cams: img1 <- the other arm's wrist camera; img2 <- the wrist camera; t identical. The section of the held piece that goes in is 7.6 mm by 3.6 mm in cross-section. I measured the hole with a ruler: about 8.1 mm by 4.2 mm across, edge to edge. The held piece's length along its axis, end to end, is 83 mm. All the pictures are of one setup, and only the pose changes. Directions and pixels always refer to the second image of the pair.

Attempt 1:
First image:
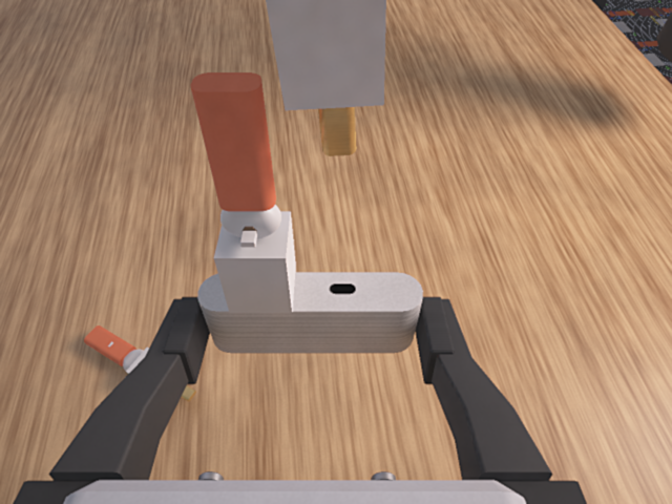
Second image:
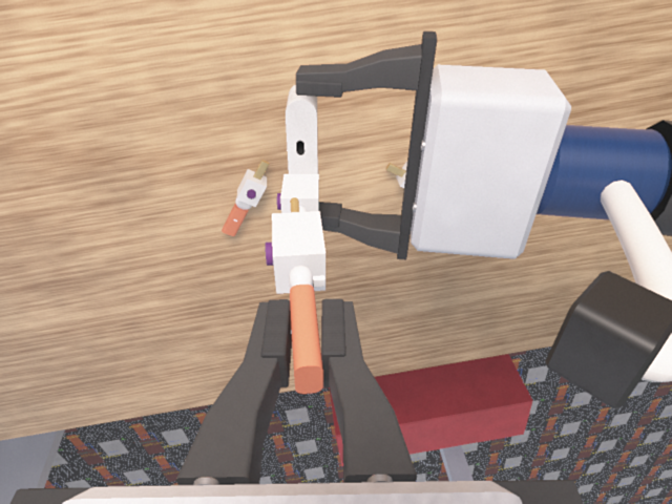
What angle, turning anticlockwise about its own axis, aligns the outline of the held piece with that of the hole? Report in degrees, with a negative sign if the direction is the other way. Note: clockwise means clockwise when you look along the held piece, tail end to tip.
0.0
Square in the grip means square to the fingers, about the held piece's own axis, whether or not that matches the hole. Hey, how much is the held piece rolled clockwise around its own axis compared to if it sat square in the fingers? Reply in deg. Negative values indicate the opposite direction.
+1.0
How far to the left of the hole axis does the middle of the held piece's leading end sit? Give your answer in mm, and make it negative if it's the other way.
+0.1
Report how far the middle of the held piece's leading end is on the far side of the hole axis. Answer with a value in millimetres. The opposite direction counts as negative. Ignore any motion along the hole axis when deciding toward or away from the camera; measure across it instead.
+1.3
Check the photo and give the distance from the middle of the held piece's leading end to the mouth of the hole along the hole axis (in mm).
49.2

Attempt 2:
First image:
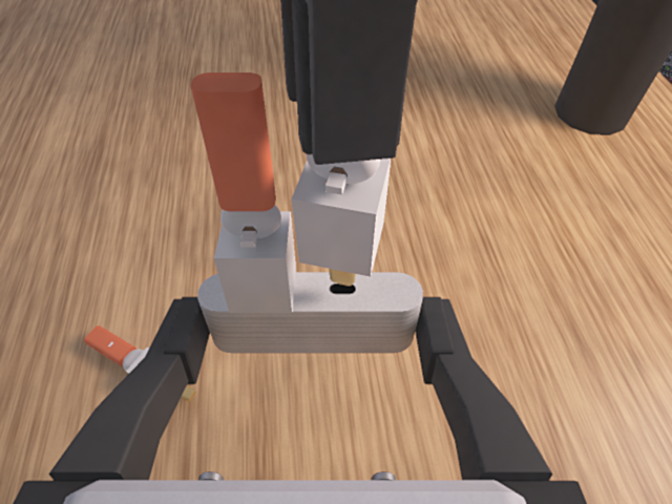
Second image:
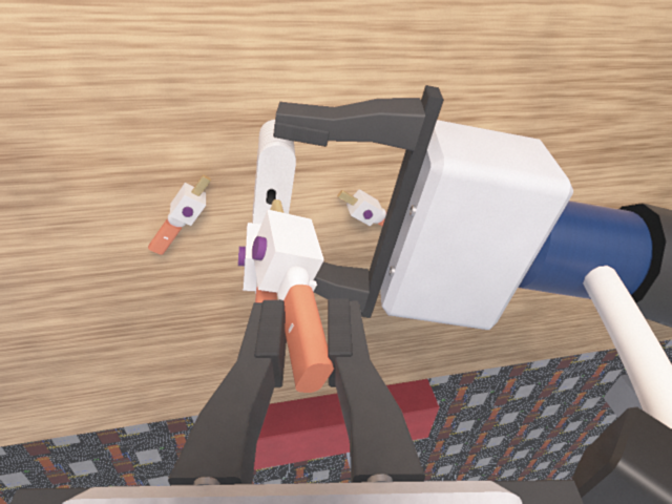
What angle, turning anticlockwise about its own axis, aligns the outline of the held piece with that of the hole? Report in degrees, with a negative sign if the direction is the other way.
+13.8
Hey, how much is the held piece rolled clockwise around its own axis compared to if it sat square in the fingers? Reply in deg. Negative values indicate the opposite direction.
+24.5
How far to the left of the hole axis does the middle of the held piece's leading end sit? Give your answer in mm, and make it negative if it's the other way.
-1.7
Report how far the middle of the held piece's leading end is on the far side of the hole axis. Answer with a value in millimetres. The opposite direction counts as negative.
+0.3
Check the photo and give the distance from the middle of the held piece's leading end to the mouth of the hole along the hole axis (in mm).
6.7

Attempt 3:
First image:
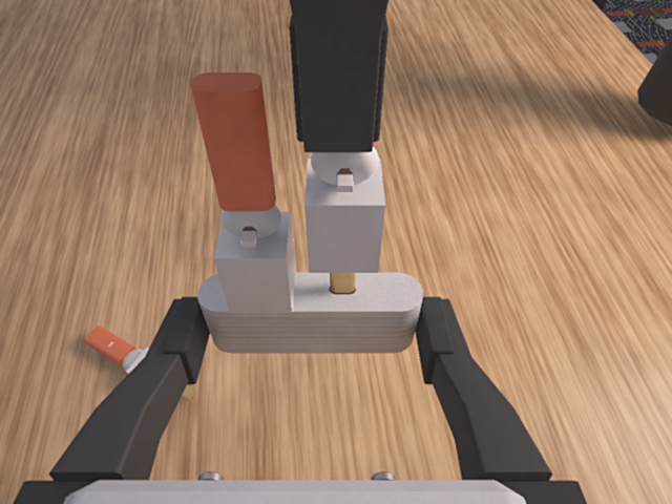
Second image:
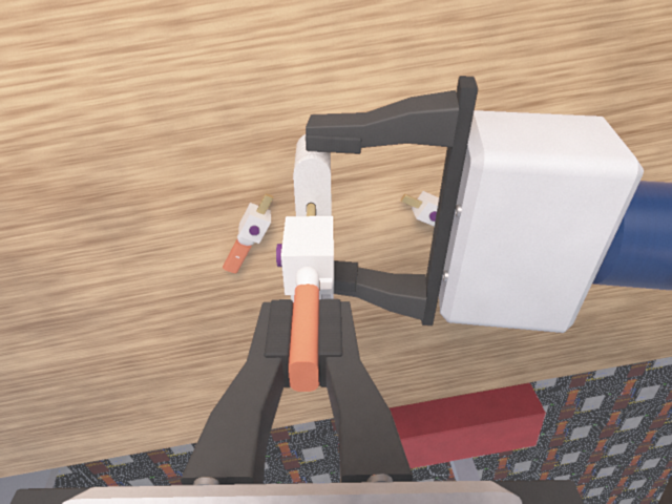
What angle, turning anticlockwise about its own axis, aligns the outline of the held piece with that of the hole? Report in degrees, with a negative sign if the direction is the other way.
0.0
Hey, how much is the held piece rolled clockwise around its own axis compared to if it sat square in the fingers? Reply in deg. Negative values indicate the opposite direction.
0.0
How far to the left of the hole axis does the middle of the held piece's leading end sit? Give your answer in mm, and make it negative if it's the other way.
0.0
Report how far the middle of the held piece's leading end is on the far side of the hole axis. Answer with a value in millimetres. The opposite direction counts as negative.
0.0
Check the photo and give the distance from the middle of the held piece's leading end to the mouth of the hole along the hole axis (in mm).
0.1

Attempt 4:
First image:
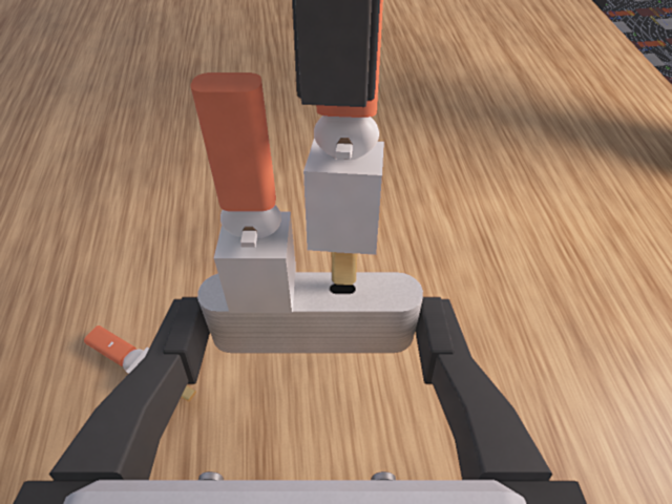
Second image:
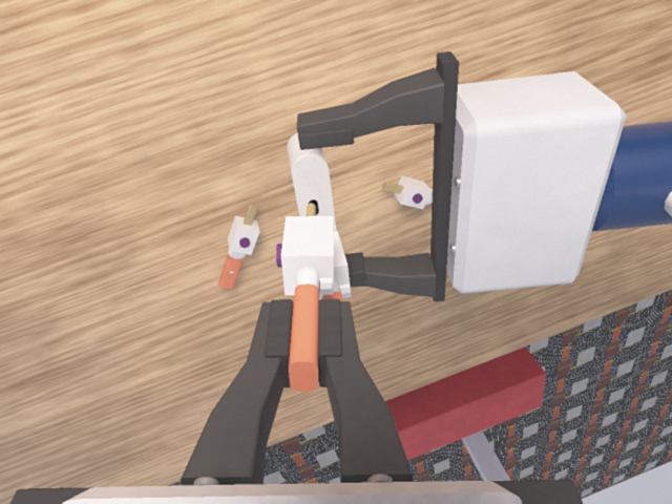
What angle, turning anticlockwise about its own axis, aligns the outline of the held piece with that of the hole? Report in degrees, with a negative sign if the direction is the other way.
+6.0
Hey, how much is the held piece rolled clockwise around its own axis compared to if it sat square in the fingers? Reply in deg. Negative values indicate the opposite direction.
0.0
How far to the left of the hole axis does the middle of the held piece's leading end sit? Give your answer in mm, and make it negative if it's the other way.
+1.3
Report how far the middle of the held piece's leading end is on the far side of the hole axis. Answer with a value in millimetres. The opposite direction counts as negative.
-0.4
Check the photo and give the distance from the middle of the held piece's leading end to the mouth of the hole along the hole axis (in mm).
2.4

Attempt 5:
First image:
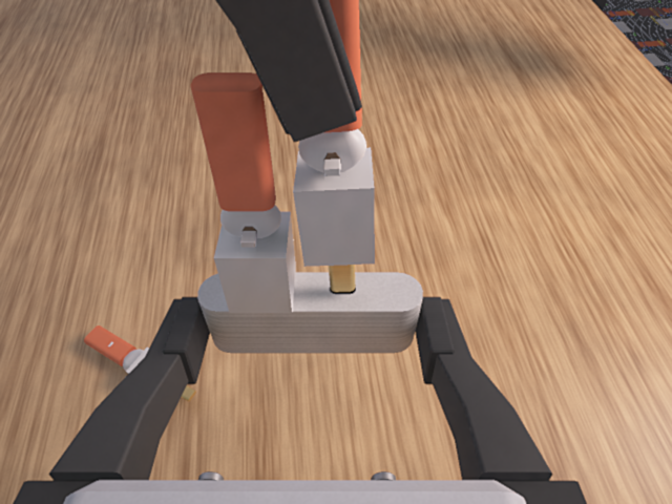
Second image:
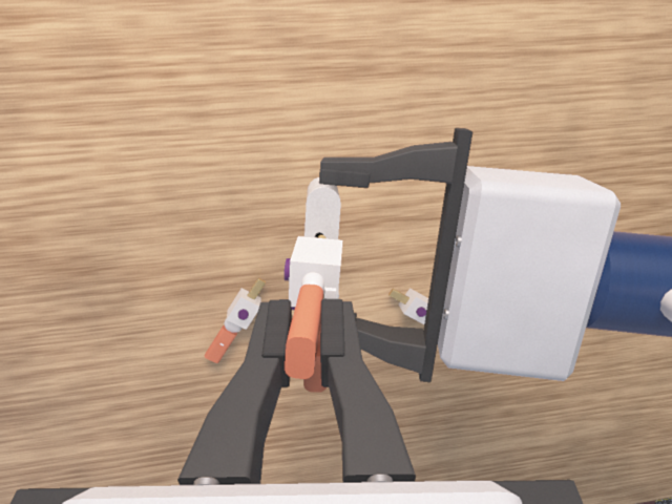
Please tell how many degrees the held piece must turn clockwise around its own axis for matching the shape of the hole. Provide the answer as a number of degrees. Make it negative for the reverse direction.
-0.5
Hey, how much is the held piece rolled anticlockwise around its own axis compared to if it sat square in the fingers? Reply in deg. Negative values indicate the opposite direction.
-4.8
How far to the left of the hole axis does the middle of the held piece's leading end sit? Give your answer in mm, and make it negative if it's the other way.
-1.3
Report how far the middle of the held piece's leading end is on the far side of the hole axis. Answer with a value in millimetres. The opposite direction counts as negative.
+0.1
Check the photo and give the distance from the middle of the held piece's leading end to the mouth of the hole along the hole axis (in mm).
2.4

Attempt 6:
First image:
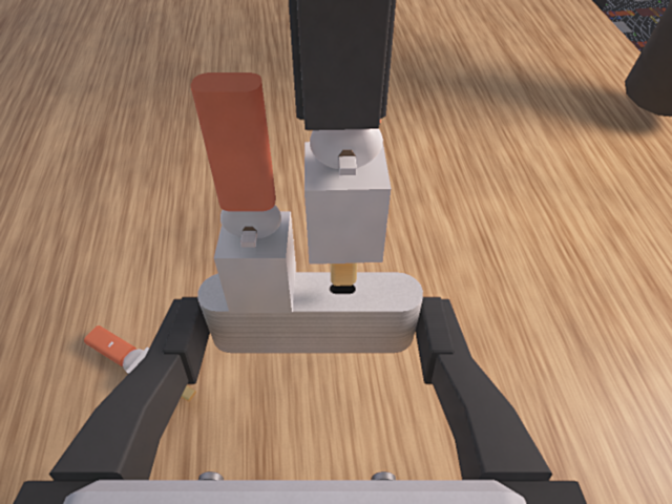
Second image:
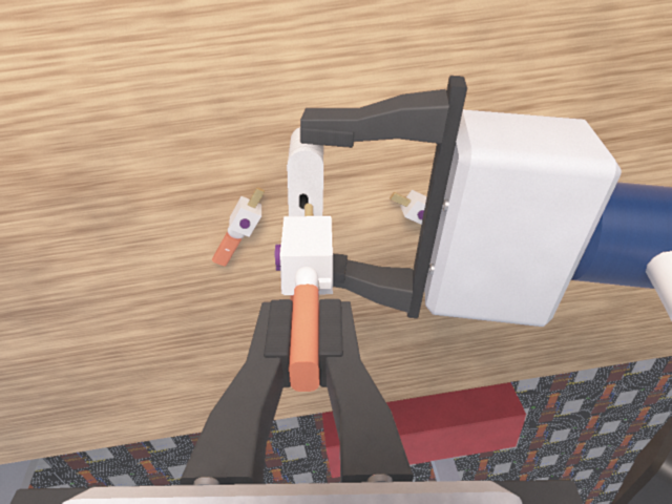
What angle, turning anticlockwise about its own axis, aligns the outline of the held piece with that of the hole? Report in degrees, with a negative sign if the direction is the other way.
-2.1
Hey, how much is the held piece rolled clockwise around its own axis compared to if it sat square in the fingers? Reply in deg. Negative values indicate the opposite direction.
0.0
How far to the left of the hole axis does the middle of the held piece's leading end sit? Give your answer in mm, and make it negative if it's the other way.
-2.6
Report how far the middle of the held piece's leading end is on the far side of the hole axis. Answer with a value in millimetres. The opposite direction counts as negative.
-0.3
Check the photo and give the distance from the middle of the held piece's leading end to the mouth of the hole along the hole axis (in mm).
7.1
